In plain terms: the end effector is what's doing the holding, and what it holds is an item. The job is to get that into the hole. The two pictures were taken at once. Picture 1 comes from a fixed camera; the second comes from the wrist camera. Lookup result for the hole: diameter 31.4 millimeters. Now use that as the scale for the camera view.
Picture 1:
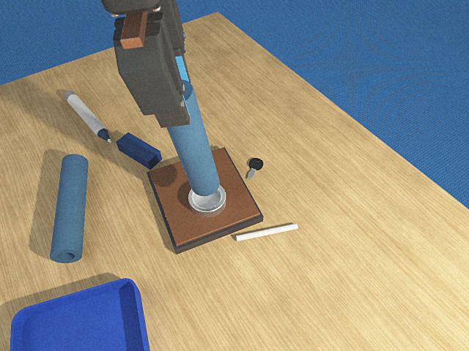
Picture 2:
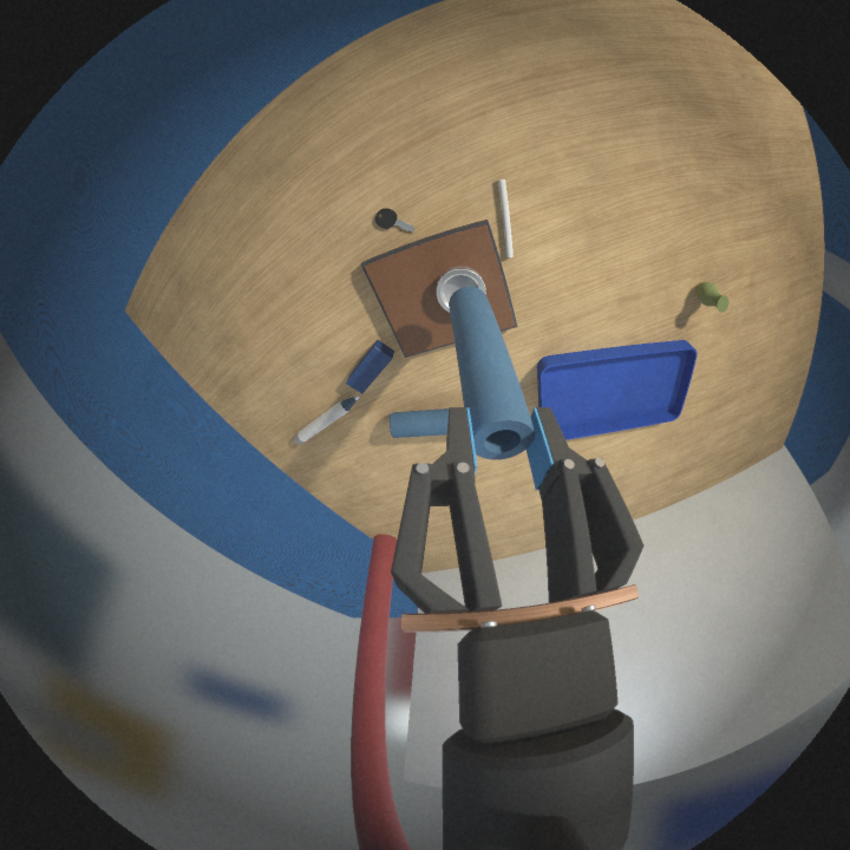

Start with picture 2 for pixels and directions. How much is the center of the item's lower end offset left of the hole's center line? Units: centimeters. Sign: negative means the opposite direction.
-0.46
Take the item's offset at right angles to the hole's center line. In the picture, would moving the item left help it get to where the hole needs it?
Yes
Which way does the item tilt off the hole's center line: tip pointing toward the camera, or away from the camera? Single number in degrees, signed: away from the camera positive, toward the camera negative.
-7
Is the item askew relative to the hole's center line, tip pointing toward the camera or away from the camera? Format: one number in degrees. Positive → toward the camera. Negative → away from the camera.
7
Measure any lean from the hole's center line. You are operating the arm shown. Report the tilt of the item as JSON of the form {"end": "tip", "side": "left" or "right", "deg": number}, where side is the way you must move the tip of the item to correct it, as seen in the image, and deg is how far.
{"end": "tip", "side": "right", "deg": 3}
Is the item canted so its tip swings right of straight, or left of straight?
Left
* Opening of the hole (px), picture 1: [207, 195]
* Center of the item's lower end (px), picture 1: [205, 183]
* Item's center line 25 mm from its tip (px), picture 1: [201, 171]
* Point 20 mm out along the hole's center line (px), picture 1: [205, 185]
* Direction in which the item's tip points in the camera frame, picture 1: [0.11, 0.54, 0.83]
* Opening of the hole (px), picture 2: [461, 292]
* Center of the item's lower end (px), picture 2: [468, 304]
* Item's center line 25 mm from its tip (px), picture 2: [473, 319]
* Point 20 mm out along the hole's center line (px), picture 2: [462, 300]
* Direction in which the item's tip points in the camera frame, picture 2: [-0.01, -0.76, 0.65]
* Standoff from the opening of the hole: 2.94 cm
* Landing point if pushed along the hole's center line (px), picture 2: [466, 292]
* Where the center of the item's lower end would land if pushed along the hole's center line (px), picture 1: [207, 199]
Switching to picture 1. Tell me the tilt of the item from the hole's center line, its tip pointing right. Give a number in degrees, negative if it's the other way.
7
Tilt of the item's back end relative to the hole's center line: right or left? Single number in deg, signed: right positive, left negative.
-7
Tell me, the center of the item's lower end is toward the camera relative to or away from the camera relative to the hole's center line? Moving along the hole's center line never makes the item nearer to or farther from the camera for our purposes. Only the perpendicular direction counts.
Toward
